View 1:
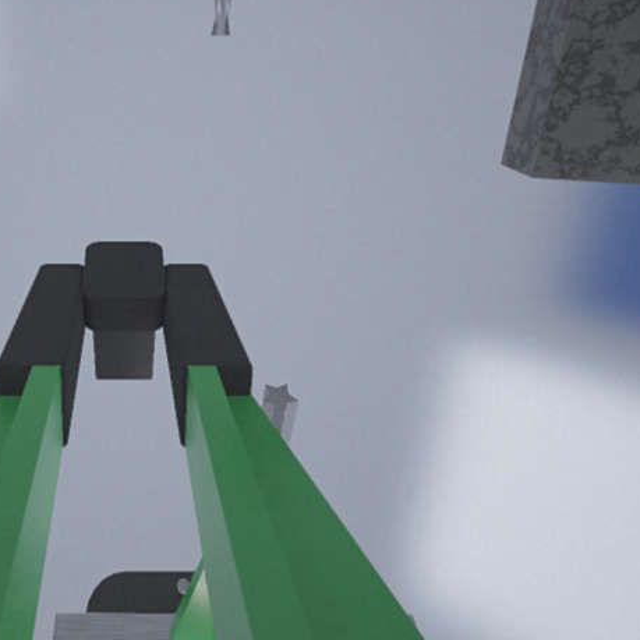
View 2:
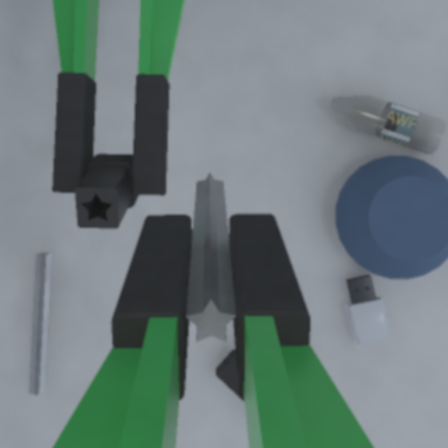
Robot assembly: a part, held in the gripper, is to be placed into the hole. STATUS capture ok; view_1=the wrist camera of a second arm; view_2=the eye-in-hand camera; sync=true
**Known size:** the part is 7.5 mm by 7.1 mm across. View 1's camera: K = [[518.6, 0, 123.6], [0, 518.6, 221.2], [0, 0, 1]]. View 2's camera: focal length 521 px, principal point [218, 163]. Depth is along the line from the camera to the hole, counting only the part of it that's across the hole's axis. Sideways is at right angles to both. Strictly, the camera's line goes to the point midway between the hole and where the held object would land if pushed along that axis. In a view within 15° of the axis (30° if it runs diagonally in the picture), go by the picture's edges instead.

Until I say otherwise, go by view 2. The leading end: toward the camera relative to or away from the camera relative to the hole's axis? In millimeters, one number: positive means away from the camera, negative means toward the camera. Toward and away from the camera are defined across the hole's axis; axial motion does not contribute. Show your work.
View 2: leading end at [210, 185], hole at [96, 208]
View 1: leading end at [279, 396], hole at [124, 355]
Let g be the gap along the axis, d the offset away from view 2's camera, and s the offset to the right in view 2
s ≈ 27.4 mm
In view 2 it looks -21.0 mm out along the axis: 0.48 g + 0.86 d - 0.16 s = -21.0
In view 1 it looks 8.4 mm out along the axis: 0.59 g - 0.75 d - 0.29 s = 8.4
Solving: g = 1.8 mm, d = -20.3 mm
Answer: -20.3
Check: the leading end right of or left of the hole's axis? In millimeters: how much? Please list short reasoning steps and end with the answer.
Leading end at [210, 185], hole at [96, 208]
Gap along the axis ≈ 2.1 mm
Pushed straight in, it lands at [210, 182]
Its miss has a component of 96.1 px right
Scale that way ≈ 3.51 px/mm
Offset = 96.1 / 3.51 = 27.4 mm
Answer: right, 27.4 mm
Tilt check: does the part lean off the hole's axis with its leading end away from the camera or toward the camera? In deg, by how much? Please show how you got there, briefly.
Leading end at [210, 185]
50 mm back along its center line: [210, 264]
If it were straight, that would be at [196, 283]
The difference has a component of 22.6 px toward the camera
At about 4.71 px/mm, that's 22.6 / 4.71 = 4.8 mm
Its back end leans asin(4.8 / 50) = 6° that way, so its leading end points away from the camera
Answer: away, 6°
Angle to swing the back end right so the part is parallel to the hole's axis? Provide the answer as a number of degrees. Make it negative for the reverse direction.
-1
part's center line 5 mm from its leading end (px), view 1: [276, 410]
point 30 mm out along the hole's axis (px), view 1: [124, 426]
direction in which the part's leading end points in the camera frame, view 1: [-0.05, -0.82, -0.56]
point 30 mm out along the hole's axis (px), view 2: [64, 260]
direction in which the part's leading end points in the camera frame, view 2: [-0.02, -0.25, 0.97]
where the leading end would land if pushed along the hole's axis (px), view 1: [281, 390]
